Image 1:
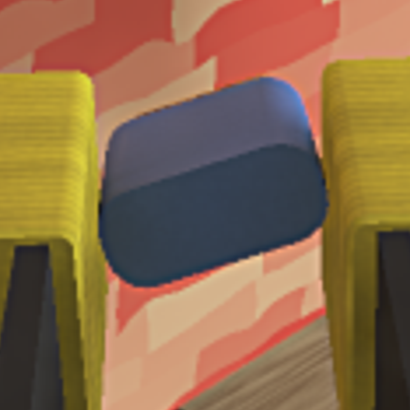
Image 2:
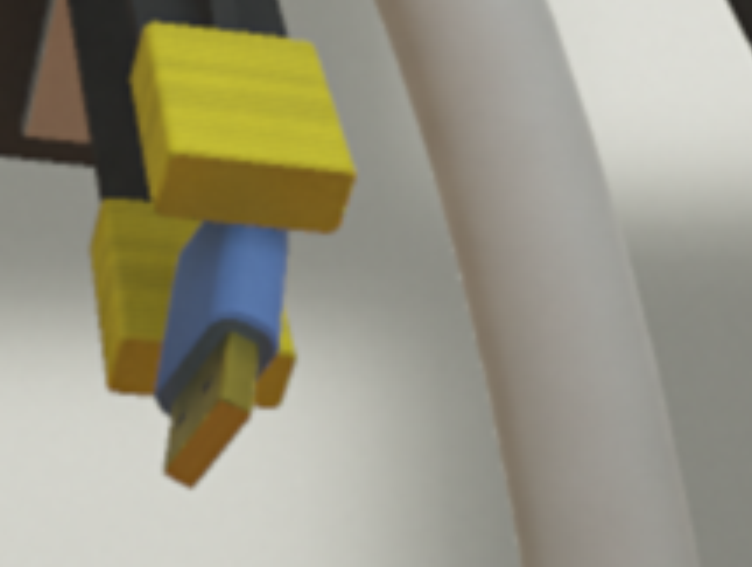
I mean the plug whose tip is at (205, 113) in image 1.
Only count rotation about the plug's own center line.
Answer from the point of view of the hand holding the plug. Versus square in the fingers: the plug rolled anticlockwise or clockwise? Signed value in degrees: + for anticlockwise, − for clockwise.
16
